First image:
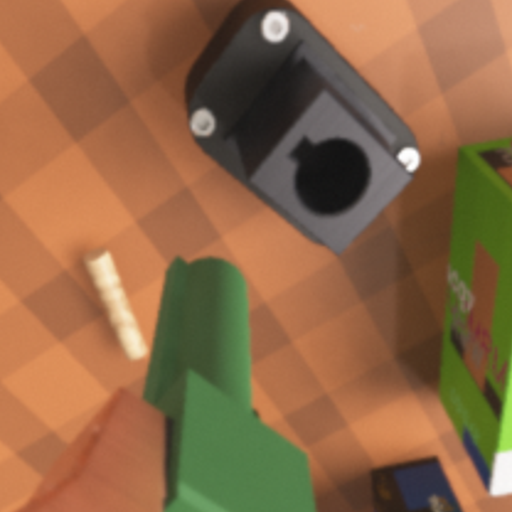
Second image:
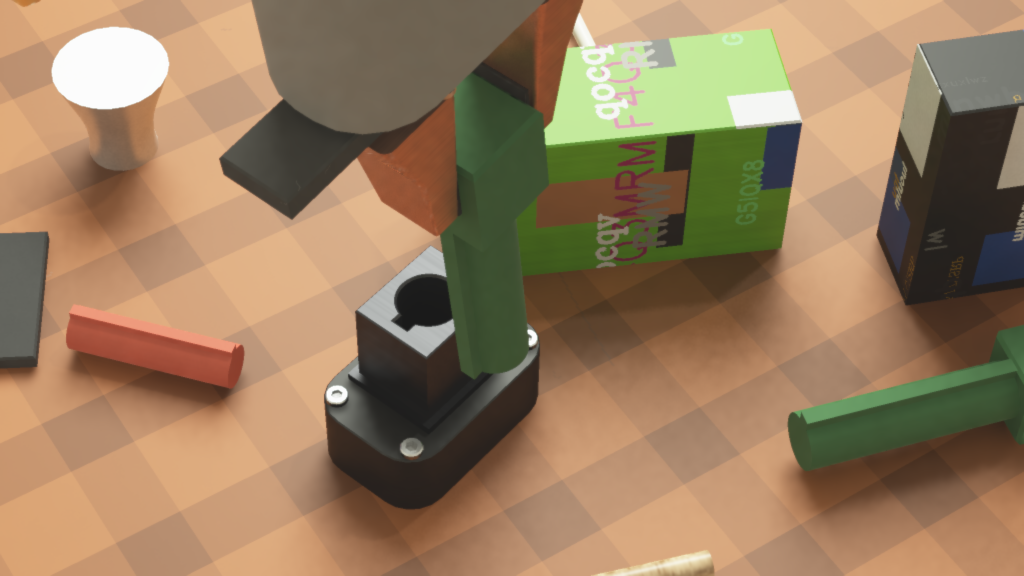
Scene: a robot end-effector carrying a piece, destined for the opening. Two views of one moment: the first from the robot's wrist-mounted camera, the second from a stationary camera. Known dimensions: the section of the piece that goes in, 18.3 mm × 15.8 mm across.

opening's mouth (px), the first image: (332, 179)
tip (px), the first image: (210, 292)
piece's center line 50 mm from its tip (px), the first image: (203, 423)
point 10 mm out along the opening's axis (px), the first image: (341, 197)
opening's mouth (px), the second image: (428, 299)
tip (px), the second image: (496, 345)
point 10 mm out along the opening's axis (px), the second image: (427, 274)
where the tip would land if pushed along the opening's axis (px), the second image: (495, 389)
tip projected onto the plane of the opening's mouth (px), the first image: (205, 256)
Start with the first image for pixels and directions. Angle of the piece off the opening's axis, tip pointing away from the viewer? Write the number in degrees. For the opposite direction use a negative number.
6
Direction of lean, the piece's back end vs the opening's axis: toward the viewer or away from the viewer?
toward
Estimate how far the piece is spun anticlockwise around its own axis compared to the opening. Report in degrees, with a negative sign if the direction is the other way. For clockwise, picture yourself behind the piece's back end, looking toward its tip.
0
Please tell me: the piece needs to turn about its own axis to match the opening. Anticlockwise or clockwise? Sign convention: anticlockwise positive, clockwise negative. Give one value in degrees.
0
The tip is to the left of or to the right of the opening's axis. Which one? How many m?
left, 0.0320 m
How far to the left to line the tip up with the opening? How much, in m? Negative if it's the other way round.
-0.0320
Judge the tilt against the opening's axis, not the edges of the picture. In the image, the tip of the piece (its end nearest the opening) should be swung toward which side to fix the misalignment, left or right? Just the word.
left
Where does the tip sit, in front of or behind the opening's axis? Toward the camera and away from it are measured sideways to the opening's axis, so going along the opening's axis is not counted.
behind
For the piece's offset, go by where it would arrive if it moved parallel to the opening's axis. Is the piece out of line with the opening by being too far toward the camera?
No
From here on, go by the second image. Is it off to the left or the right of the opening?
right
